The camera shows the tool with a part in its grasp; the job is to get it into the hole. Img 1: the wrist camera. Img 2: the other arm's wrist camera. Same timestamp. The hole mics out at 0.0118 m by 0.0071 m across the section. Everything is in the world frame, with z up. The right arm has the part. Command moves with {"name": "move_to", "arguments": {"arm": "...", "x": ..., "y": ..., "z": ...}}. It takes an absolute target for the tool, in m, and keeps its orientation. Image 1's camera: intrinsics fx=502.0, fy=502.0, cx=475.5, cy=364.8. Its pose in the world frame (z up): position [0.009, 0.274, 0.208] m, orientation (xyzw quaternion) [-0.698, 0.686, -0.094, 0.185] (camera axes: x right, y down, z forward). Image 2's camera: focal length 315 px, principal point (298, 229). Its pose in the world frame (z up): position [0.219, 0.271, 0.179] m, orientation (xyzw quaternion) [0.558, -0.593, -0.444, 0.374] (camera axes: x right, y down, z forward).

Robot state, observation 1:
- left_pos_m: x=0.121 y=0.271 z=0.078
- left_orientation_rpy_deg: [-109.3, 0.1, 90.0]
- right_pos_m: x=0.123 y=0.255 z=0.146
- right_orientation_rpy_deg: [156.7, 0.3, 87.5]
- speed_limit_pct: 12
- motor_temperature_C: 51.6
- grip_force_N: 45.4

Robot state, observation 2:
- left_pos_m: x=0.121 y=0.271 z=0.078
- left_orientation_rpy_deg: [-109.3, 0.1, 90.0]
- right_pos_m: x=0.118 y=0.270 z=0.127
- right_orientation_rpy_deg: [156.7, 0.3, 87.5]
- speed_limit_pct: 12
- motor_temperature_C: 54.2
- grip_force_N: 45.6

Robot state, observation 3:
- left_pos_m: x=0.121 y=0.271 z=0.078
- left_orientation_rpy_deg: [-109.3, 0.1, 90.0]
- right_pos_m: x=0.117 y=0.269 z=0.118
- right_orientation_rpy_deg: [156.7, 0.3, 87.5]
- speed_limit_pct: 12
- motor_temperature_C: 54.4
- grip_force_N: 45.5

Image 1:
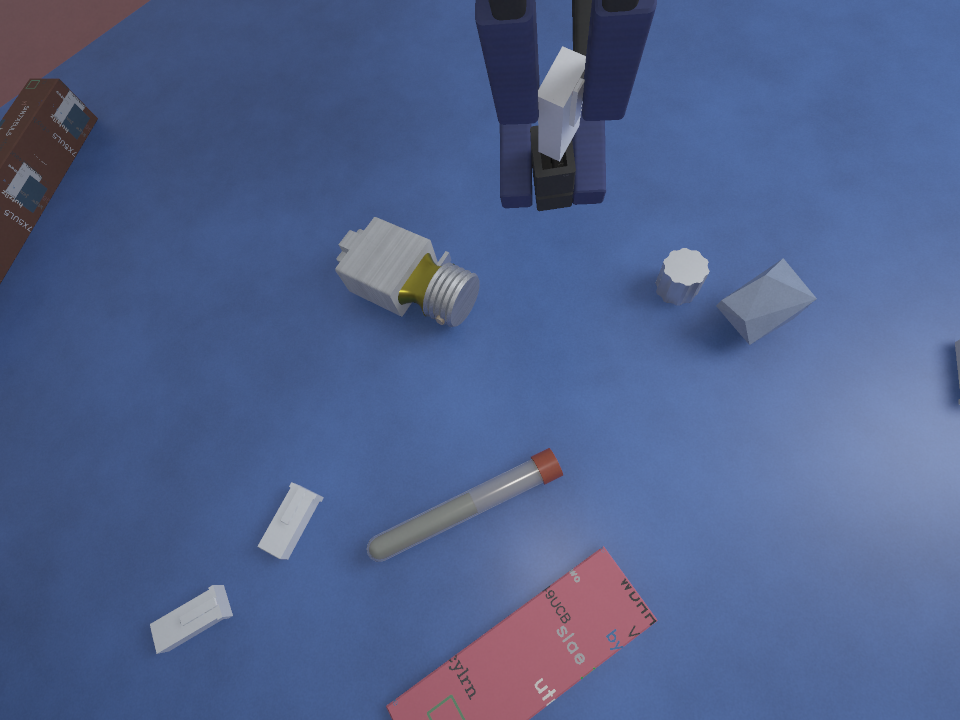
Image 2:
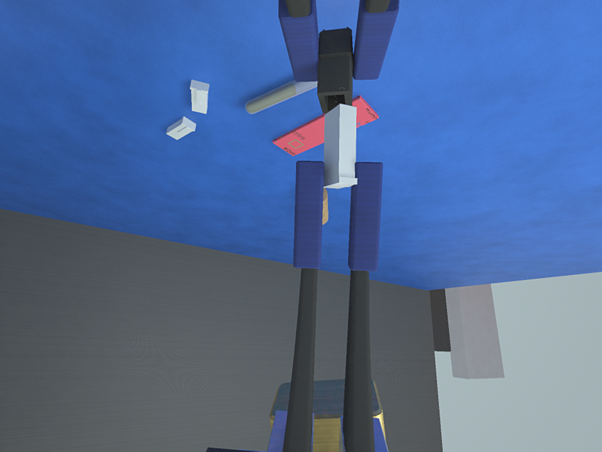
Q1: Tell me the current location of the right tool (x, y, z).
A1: x=0.117 y=0.269 z=0.118

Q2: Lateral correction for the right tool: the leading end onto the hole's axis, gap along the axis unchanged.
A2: {"name": "move_to", "arguments": {"arm": "right", "x": 0.116, "y": 0.271, "z": 0.118}}

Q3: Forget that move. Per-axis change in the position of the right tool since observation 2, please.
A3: x=-0.001 y=-0.001 z=-0.009
